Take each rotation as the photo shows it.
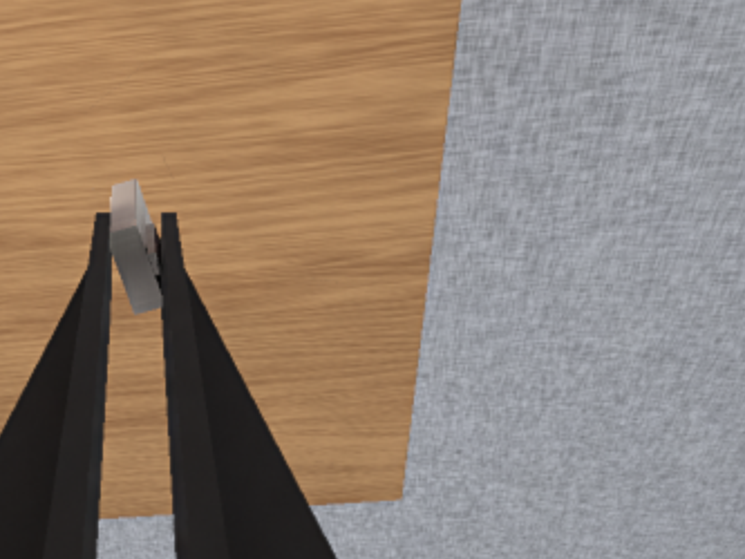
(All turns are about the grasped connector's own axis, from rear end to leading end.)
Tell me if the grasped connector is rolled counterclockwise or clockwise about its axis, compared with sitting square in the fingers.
counterclockwise

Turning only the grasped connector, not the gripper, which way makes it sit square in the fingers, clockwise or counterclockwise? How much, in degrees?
clockwise, 18°

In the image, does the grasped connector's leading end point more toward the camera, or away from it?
away
